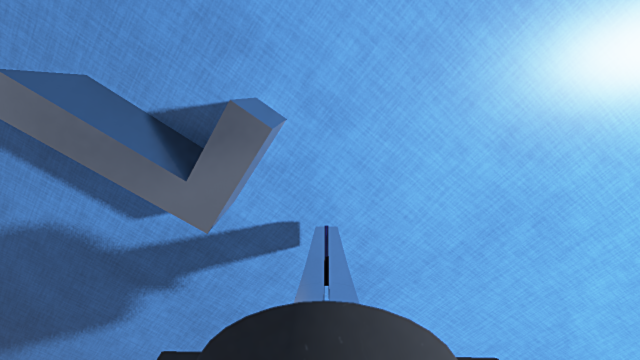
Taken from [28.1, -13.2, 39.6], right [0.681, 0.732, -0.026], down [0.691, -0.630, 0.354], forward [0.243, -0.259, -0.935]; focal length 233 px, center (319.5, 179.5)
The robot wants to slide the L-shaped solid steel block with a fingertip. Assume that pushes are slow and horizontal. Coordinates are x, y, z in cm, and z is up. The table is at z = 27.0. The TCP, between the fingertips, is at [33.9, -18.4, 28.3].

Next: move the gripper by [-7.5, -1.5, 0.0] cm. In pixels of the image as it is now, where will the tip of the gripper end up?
[204, 162]

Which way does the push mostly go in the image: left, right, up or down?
left

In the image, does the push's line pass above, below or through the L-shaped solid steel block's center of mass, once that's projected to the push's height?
Through it

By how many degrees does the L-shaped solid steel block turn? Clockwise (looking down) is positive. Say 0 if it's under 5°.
0

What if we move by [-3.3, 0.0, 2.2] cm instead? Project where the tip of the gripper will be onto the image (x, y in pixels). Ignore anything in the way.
[277, 221]

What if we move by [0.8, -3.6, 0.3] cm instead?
[291, 283]

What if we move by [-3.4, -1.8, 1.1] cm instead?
[255, 229]
